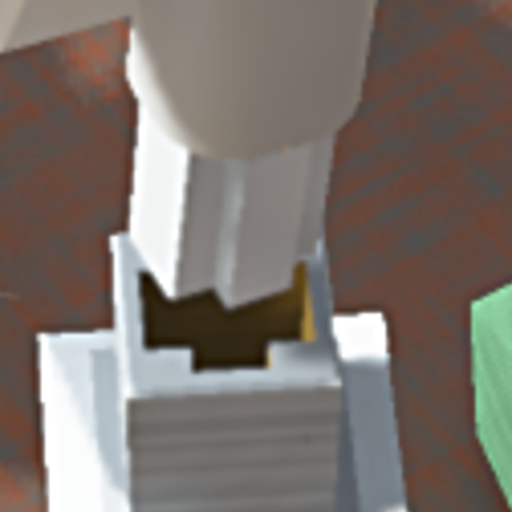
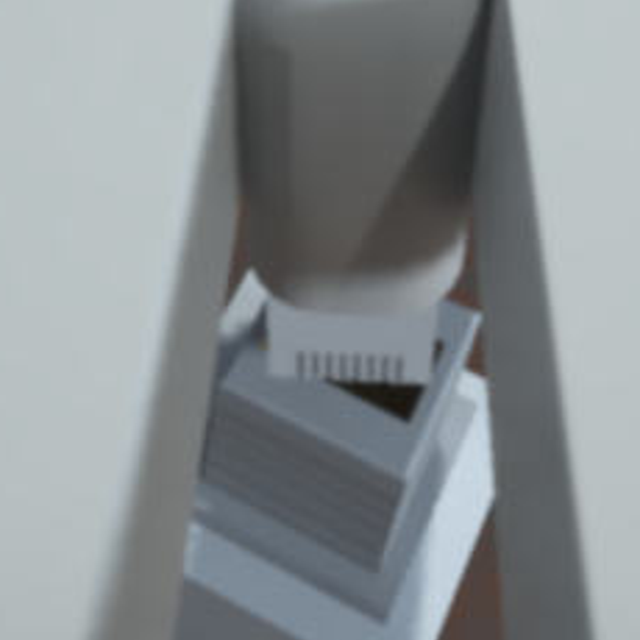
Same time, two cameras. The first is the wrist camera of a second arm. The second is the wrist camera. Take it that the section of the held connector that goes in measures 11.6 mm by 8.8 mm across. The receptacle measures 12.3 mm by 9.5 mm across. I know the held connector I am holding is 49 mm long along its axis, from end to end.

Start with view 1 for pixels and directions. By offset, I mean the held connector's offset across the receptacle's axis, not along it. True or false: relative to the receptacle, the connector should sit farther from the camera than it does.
False
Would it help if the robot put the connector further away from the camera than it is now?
No
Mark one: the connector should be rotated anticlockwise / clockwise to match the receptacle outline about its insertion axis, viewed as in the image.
clockwise
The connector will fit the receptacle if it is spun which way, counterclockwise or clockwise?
clockwise
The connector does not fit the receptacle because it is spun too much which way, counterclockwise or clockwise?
counterclockwise
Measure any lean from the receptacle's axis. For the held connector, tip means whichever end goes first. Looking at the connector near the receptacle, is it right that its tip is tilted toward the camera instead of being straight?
Yes
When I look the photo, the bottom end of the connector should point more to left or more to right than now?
right
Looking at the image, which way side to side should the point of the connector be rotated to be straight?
Right
